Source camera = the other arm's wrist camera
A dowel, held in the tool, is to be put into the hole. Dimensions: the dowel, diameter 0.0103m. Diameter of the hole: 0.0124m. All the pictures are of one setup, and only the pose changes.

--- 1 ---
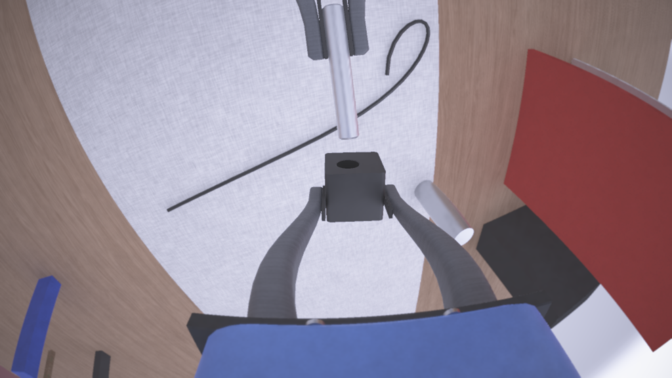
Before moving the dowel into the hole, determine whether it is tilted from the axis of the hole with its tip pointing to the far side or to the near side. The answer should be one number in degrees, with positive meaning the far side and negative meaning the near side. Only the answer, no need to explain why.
-9
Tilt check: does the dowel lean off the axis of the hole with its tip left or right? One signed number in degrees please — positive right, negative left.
6
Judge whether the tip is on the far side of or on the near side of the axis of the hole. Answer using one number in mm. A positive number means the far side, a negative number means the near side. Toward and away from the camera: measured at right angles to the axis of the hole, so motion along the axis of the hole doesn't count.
-11
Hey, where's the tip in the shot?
[349, 138]
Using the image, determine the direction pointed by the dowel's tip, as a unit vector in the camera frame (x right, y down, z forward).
[0.12, 0.94, 0.31]

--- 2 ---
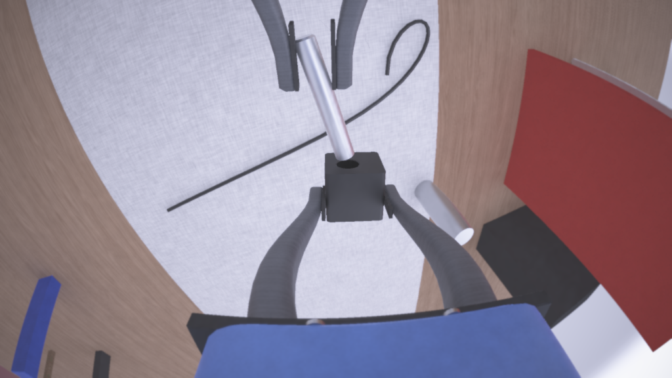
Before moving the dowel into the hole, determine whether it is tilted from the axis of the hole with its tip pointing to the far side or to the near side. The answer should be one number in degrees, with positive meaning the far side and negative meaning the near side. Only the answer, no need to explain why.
12
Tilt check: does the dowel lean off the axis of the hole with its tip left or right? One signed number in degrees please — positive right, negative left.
15
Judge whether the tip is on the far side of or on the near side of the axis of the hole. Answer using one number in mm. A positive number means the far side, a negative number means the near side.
-2
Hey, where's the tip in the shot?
[345, 156]
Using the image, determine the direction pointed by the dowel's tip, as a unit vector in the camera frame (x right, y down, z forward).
[0.29, 0.74, 0.60]

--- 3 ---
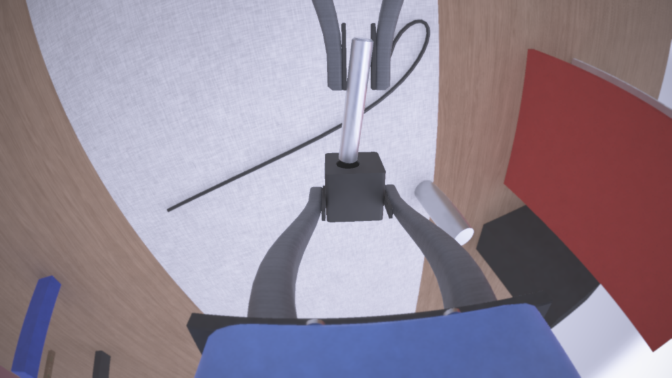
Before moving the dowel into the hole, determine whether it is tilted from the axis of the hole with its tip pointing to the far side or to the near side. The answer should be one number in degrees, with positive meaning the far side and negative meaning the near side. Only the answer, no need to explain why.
7
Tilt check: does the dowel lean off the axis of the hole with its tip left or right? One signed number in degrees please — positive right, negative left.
-7
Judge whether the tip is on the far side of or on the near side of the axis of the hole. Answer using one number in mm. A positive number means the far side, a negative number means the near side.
3
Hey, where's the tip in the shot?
[347, 159]
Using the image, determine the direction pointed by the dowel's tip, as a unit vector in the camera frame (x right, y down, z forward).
[-0.09, 0.82, 0.56]

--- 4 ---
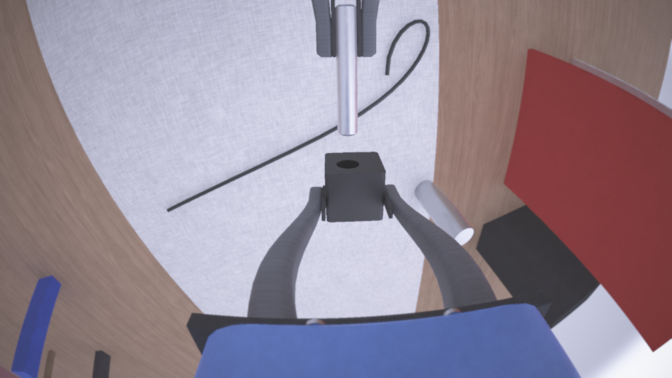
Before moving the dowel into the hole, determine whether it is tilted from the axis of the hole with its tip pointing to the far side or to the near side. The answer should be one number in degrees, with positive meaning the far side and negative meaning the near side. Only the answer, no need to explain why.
0
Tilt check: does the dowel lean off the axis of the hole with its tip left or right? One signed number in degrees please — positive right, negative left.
0
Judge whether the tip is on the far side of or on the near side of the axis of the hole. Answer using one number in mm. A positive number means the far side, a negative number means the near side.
0
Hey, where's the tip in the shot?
[347, 133]
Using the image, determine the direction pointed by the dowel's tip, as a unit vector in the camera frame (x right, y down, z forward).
[0.02, 0.89, 0.46]

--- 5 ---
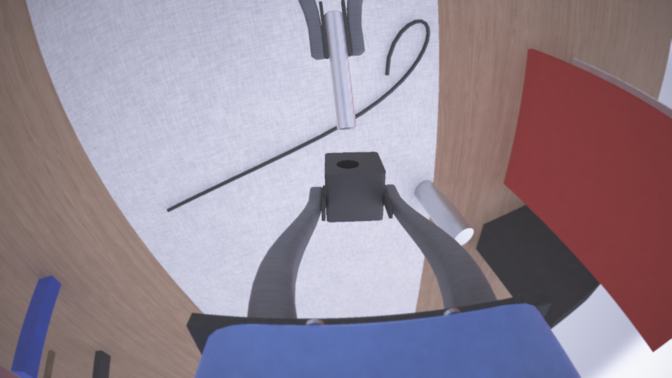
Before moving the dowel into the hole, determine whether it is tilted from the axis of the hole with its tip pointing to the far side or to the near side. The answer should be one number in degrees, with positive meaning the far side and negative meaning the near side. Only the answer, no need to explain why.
-15
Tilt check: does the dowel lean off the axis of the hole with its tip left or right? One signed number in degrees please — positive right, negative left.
6
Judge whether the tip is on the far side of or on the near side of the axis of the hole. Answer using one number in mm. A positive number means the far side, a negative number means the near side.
5
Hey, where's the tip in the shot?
[346, 129]
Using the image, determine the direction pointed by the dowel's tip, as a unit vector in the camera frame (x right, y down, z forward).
[0.11, 0.97, 0.22]

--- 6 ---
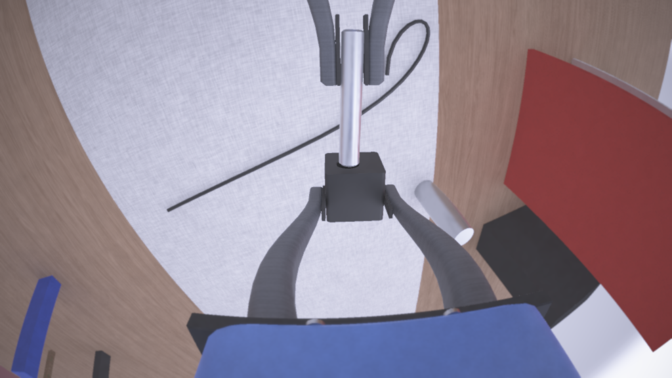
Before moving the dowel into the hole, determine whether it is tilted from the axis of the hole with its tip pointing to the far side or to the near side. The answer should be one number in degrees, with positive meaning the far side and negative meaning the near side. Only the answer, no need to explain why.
0
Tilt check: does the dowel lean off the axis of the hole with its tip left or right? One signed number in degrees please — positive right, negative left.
-2
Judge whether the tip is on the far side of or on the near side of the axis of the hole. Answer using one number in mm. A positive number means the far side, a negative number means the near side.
-10
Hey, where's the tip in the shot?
[348, 163]
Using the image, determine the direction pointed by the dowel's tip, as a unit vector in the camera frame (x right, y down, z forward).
[-0.02, 0.89, 0.46]

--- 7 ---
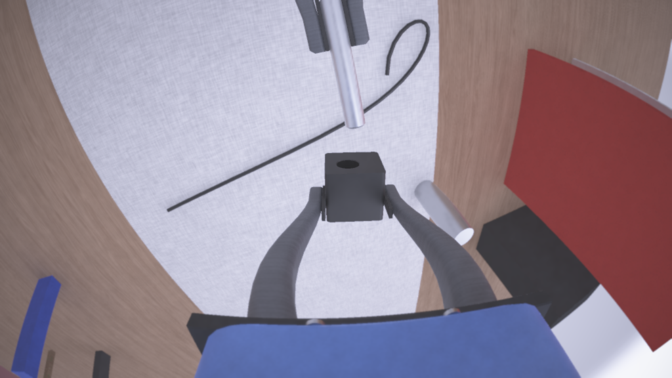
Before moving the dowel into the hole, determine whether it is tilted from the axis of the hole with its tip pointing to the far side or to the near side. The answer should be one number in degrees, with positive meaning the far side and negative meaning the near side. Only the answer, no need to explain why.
-1
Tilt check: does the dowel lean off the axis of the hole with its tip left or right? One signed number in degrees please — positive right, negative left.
10
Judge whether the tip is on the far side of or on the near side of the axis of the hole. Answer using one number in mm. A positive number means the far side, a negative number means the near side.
-3
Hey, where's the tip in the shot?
[355, 126]
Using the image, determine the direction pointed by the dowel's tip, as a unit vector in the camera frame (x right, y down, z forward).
[0.20, 0.88, 0.44]

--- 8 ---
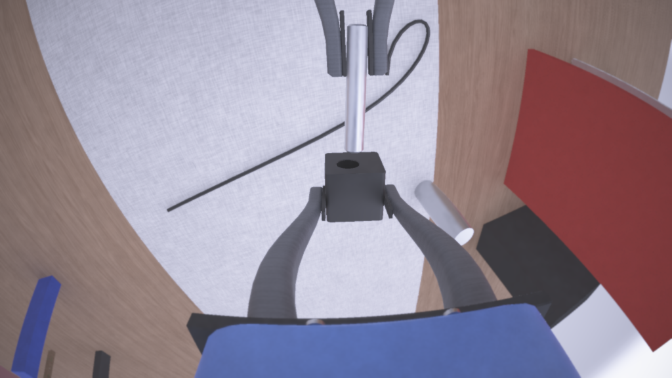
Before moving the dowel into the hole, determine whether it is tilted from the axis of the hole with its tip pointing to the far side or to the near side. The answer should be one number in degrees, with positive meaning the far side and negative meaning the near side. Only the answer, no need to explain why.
-1
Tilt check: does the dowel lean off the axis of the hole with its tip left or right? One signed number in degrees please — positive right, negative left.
-2
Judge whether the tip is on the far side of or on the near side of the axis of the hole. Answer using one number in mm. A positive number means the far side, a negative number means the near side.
0
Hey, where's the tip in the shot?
[353, 150]
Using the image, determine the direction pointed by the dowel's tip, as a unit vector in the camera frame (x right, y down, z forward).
[-0.02, 0.90, 0.44]
